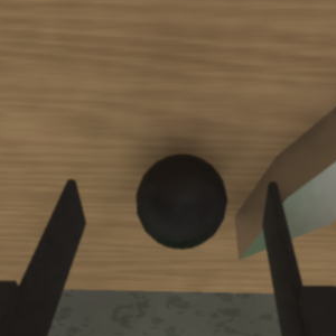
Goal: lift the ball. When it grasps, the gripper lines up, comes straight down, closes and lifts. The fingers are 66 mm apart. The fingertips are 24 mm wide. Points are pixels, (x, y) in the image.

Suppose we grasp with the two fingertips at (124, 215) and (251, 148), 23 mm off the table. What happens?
It's held firmly, and lifts cleanly.
